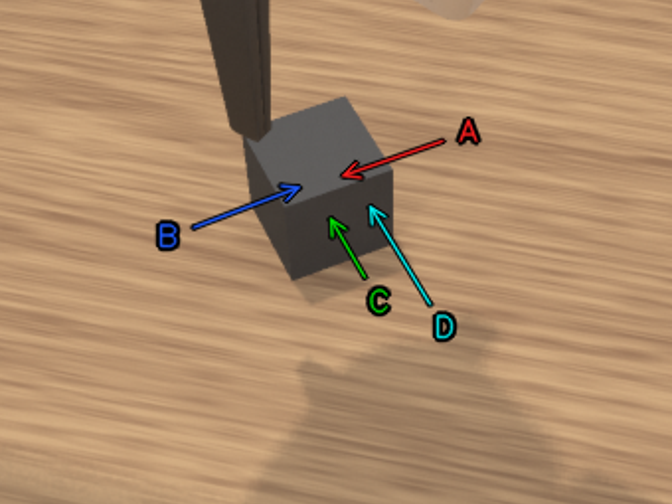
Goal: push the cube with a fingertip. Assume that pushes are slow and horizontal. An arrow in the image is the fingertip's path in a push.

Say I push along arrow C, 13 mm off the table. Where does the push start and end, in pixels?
From (365, 277) to (331, 219)

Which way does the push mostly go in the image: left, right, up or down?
up

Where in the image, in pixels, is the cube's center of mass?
(318, 188)

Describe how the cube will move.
It slides along with almost no turn.
